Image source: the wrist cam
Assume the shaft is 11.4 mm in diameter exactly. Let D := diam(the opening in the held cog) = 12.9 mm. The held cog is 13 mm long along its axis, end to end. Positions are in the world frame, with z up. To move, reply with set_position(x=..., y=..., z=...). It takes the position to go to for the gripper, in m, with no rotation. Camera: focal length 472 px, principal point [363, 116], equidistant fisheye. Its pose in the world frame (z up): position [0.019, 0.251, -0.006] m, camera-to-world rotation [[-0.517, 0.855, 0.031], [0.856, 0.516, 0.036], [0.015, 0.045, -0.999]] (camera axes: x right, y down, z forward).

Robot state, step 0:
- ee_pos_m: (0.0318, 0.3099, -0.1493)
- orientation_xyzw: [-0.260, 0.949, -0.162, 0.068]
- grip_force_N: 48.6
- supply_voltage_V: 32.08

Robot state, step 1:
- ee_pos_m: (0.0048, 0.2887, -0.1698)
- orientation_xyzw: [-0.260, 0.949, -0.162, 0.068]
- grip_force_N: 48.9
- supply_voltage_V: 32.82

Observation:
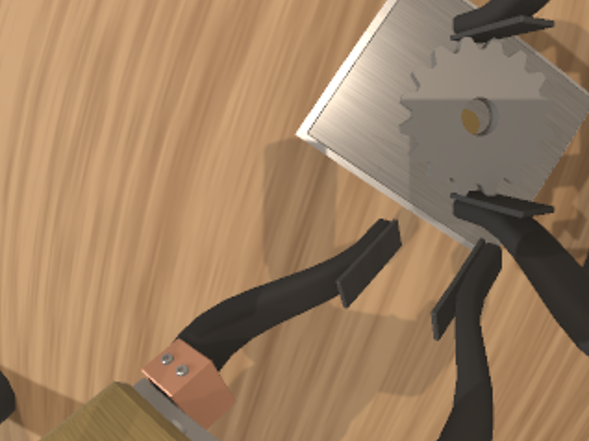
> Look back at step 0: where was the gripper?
(0.0318, 0.3099, -0.1493)
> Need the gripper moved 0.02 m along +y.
set_position(x=0.0048, y=0.3087, z=-0.1698)
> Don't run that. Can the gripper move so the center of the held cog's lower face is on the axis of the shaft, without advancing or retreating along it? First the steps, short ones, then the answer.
Now at (0.0048, 0.2887, -0.1698)
Move by (0.0039, -0.0004, 0.0000)
x: 0.0048 + 0.0039 = 0.0087
y: 0.2887 - 0.0004 = 0.2883
z: -0.1698 + 0.0000 = -0.1698
=> set_position(x=0.0087, y=0.2883, z=-0.1698)
